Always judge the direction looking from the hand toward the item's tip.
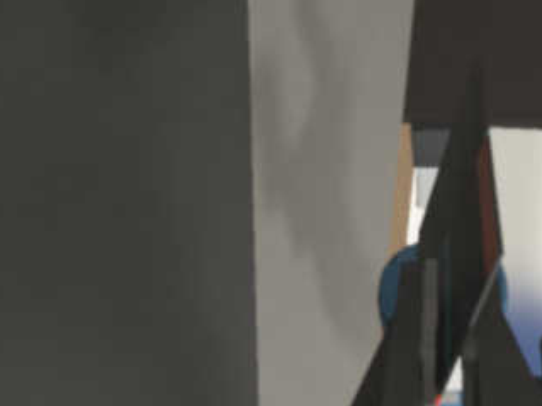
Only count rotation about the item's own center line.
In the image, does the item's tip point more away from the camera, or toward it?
away
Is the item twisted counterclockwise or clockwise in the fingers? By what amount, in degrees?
clockwise, 16.9°
